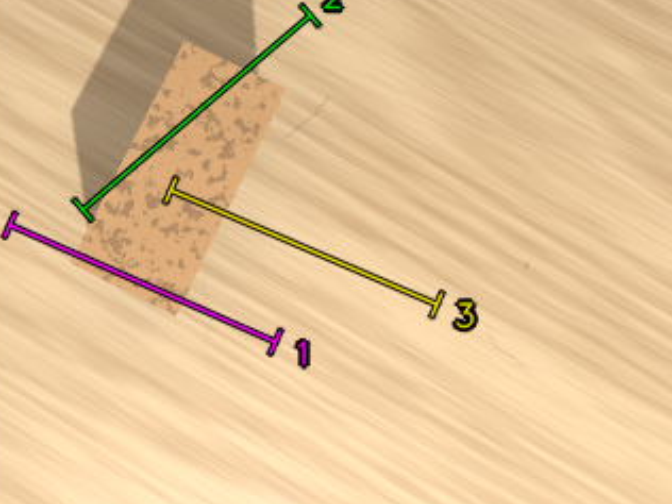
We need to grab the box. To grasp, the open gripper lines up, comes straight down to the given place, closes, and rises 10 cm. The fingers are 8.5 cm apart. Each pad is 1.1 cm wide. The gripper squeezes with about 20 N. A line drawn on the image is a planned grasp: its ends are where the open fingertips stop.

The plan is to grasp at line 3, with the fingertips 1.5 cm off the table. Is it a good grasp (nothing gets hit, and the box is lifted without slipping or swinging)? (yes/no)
no
